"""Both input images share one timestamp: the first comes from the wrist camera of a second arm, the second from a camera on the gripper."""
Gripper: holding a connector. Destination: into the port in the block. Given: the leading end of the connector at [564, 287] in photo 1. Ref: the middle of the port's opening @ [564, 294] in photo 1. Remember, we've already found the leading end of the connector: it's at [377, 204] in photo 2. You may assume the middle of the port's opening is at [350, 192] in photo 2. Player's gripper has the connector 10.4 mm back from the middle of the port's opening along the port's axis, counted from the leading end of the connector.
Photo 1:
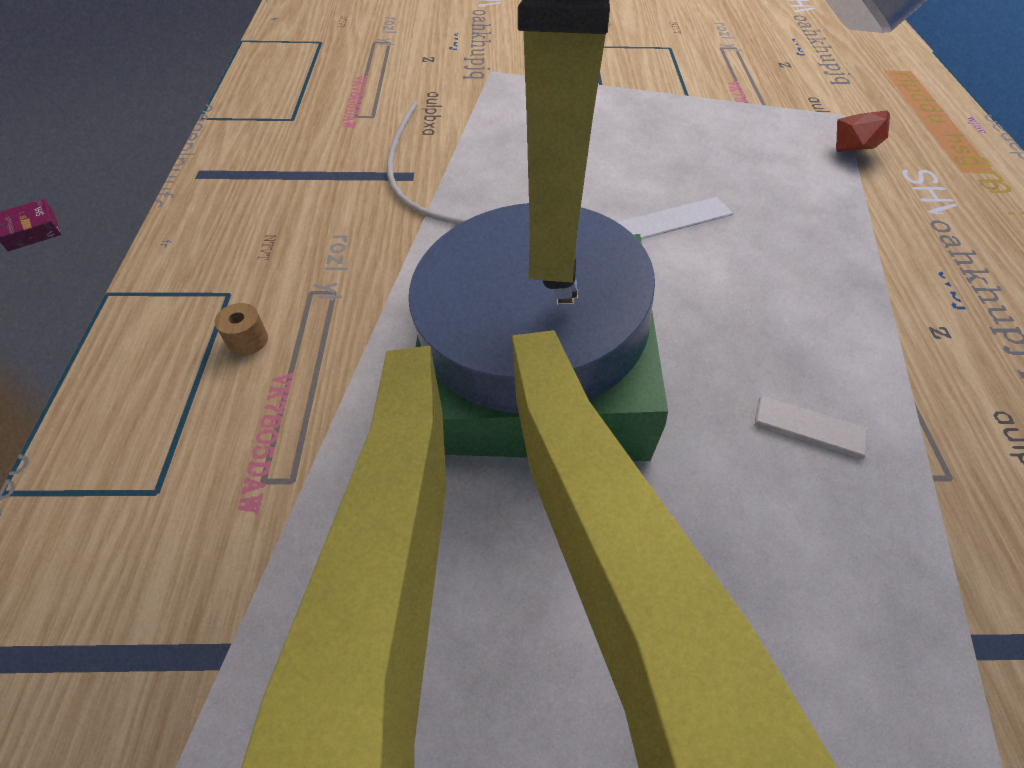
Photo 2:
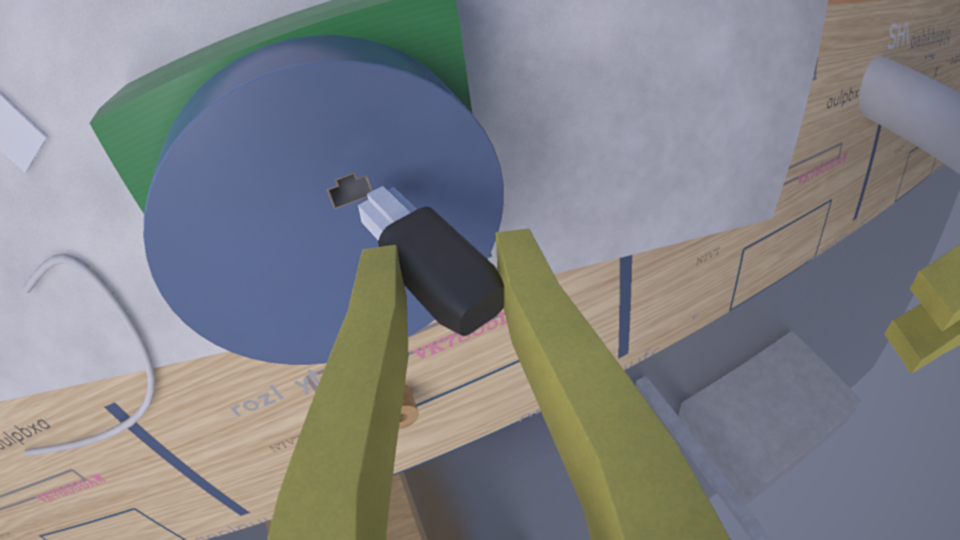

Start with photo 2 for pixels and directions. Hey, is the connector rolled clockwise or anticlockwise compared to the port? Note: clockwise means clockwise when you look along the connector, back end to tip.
Clockwise
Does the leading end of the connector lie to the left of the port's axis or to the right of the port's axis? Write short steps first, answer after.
Tip at [377, 204], port at [350, 192]
Gap along the axis ≈ 10.4 mm
Pushed straight in, it lands at [369, 184]
Its miss has a component of 20.3 px to the right
Scale that way ≈ 3.36 px/mm
Offset = 20.3 / 3.36 = 6.0 mm
=> Right
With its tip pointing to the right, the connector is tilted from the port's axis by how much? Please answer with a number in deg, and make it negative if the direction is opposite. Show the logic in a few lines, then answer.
Tip at [377, 204]
30 mm back along its center line: [440, 268]
If it were straight, that would be at [405, 274]
The difference has a component of 35.6 px to the right
At about 4.15 px/mm, that's 35.6 / 4.15 = 8.6 mm
Its back end leans asin(8.6 / 30) = 17° that way, so its tip points to the left
=> -17
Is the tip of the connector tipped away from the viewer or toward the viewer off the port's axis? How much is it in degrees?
8° toward
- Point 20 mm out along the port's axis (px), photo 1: [563, 262]
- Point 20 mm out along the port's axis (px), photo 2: [363, 232]
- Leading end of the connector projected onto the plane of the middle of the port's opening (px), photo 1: [565, 303]
